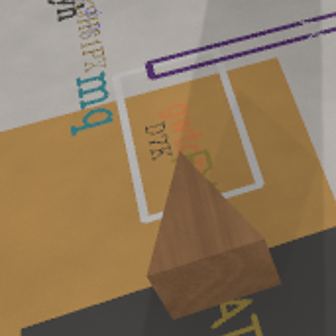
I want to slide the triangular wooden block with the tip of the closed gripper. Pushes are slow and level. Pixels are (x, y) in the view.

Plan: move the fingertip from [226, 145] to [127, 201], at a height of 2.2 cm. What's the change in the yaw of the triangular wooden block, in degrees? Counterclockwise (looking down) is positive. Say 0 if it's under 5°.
48
